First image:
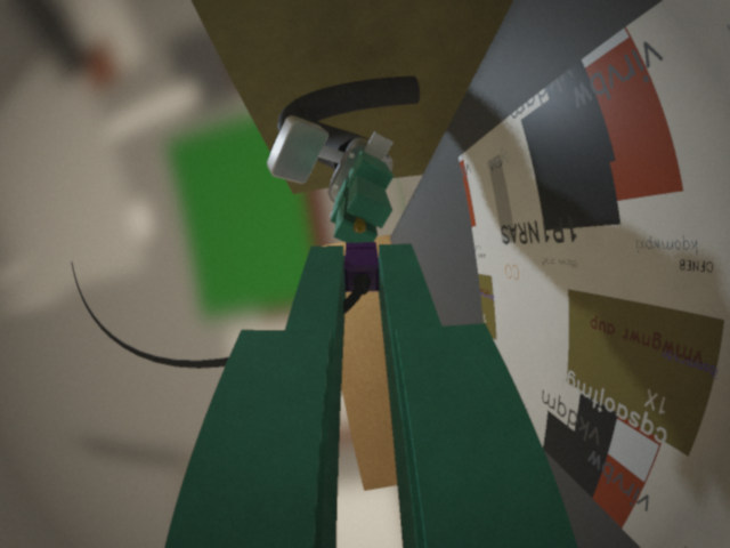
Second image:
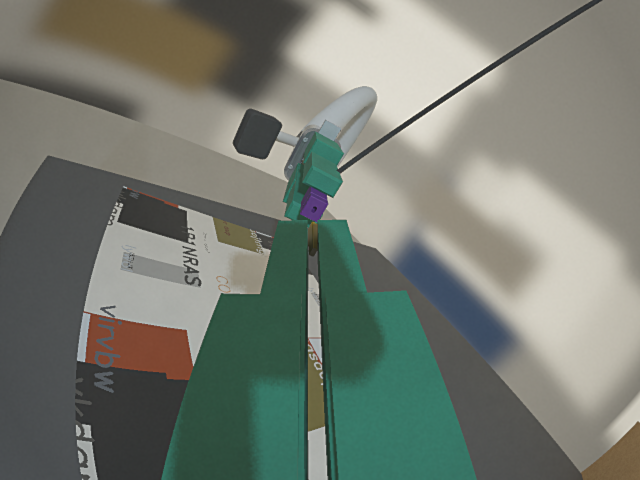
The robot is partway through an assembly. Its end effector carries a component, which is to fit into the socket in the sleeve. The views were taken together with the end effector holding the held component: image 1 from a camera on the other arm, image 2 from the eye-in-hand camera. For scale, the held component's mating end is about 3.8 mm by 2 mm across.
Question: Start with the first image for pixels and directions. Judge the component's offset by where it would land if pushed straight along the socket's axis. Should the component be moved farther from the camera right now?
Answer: Yes
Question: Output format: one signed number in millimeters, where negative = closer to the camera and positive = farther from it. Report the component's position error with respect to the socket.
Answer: -1.8
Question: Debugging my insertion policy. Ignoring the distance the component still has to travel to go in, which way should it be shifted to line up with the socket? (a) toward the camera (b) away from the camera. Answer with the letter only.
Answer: b
